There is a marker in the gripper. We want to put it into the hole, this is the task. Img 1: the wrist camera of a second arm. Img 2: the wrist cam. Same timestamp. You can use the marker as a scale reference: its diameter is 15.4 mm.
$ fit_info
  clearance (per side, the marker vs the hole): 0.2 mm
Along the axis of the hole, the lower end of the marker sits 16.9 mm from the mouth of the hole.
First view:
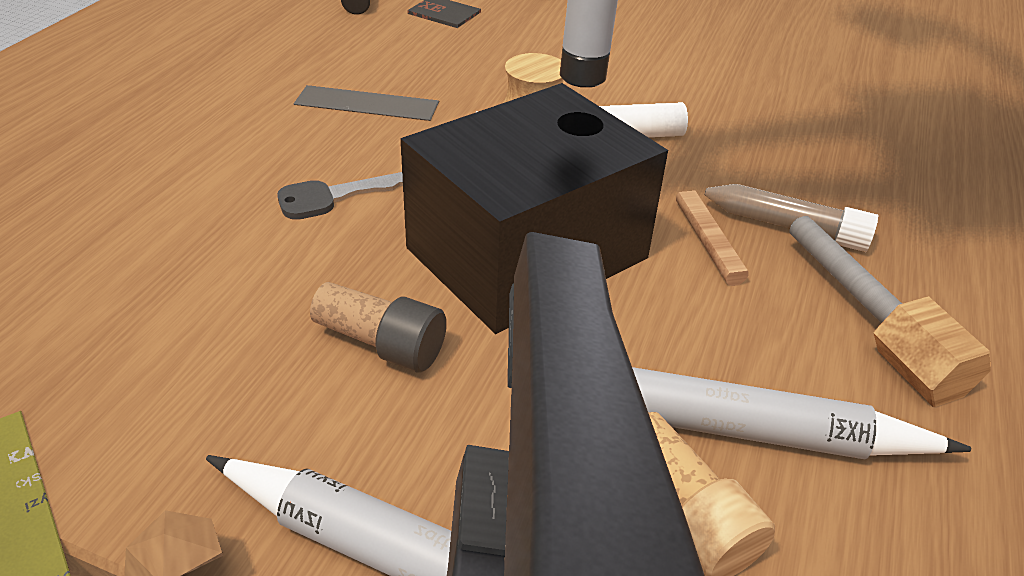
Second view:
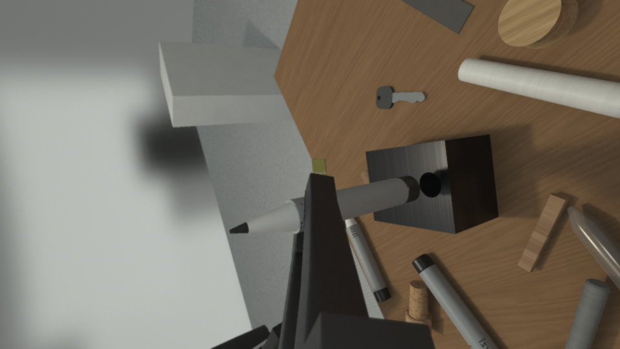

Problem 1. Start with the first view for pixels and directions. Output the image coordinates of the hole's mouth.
(580, 123)
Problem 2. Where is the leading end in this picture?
(582, 78)
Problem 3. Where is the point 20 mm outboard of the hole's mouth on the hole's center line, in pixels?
(586, 70)
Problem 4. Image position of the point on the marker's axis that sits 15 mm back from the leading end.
(588, 34)
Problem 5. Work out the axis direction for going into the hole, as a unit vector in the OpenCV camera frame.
[-0.04, 0.75, 0.66]
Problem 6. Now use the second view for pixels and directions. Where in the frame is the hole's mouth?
(429, 184)
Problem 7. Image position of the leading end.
(410, 188)
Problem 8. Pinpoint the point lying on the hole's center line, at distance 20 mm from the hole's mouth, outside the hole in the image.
(407, 190)
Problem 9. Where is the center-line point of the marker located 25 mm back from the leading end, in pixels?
(379, 195)
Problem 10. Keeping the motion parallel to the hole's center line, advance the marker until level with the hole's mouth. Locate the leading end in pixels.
(429, 183)
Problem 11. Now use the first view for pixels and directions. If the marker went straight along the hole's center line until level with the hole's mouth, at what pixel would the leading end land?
(577, 123)
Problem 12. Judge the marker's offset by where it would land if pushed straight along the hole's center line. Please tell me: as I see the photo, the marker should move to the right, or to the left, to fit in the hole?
To the right
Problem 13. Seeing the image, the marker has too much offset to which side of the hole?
The left
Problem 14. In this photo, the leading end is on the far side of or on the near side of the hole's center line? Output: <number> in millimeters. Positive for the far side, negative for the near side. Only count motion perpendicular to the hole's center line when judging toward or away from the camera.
0
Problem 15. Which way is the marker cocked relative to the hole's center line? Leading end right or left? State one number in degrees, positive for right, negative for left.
-1
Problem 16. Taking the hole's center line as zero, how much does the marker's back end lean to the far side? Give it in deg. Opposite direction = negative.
2
